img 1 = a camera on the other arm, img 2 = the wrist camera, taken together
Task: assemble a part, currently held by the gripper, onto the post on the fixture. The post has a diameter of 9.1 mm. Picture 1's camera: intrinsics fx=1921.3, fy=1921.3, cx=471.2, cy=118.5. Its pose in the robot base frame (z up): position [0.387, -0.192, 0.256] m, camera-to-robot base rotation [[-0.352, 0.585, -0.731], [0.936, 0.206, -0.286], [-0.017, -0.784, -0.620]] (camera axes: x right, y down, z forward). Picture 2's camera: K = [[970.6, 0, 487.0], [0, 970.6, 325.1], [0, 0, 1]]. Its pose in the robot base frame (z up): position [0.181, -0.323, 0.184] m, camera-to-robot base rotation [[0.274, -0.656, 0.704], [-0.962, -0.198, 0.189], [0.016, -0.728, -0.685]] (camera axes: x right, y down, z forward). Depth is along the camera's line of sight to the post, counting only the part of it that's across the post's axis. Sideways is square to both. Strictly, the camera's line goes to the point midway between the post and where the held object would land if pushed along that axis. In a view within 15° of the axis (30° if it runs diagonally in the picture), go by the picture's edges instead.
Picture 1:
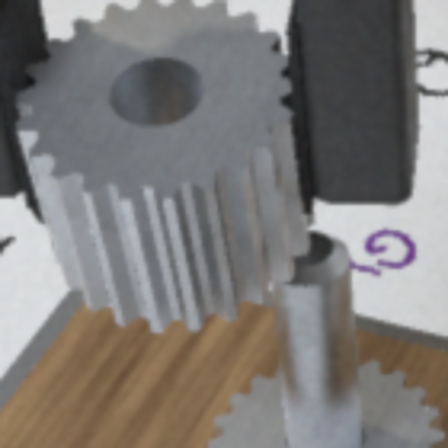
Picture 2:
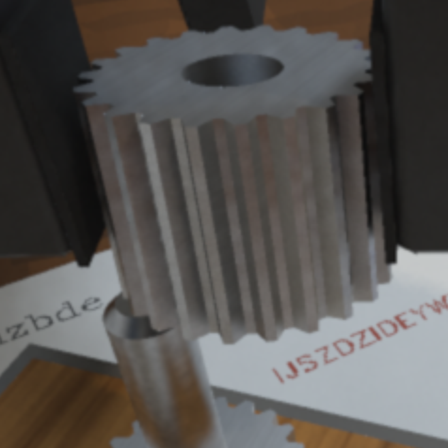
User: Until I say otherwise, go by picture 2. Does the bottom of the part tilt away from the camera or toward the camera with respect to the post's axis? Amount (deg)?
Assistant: Toward, 9°

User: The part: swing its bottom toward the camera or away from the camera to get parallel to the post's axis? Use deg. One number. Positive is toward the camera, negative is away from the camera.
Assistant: -9

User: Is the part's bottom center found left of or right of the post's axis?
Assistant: Right

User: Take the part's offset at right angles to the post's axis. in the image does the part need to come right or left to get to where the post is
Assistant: left

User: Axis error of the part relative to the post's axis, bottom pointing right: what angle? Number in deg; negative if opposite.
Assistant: -3

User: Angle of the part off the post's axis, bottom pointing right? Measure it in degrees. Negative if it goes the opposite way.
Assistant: -3

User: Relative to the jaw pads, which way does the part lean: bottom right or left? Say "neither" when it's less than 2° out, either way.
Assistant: neither
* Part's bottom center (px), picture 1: (184, 226)
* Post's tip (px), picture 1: (308, 247)
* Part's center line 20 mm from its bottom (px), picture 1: (159, 103)
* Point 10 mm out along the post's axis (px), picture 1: (301, 178)
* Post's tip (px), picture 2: (142, 299)
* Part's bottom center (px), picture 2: (261, 268)
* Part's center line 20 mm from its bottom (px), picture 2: (235, 87)
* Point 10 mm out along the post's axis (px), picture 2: (120, 225)
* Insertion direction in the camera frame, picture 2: [-0.02, 0.73, 0.68]
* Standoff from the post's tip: 3.5 mm
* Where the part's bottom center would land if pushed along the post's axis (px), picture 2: (266, 293)
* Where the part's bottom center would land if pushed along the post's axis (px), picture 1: (188, 250)

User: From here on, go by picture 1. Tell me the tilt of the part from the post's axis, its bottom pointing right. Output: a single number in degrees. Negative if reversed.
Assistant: 2
